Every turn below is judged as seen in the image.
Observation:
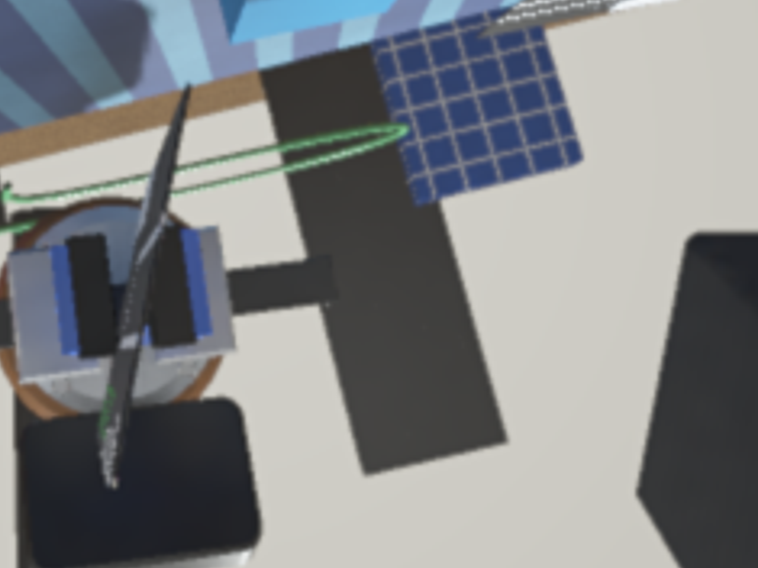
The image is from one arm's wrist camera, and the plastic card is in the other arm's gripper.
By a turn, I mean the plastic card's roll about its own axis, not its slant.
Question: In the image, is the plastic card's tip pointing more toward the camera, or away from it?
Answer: toward
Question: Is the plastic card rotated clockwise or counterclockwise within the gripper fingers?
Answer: clockwise
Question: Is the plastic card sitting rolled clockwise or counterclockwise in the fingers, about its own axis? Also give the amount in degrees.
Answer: clockwise, 19°
